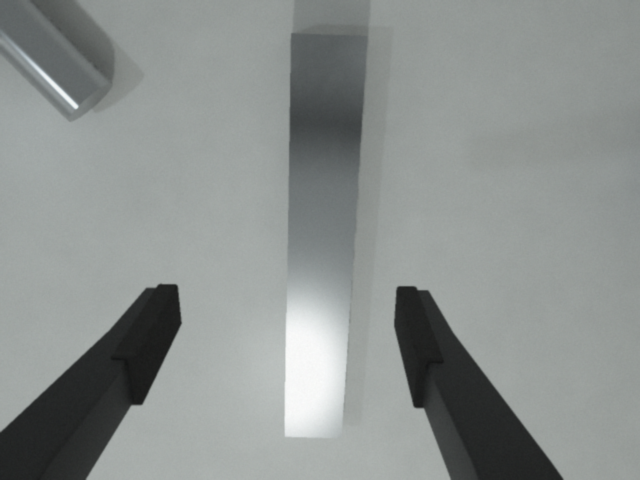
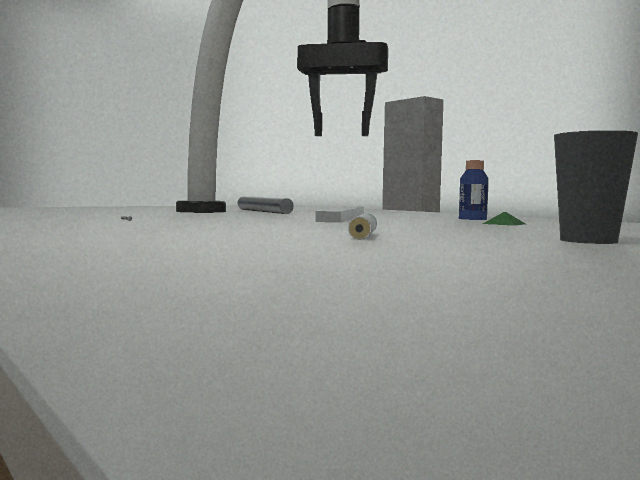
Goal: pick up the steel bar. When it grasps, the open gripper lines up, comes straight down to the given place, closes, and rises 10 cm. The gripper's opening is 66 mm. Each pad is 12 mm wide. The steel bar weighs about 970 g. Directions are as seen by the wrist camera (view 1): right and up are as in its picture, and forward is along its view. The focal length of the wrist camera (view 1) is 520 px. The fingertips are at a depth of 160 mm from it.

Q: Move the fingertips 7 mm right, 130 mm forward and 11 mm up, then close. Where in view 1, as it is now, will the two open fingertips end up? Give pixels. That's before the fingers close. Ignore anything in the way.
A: (255, 256) and (374, 257)

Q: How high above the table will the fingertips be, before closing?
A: 6 mm

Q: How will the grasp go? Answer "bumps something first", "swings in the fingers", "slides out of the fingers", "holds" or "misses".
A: holds
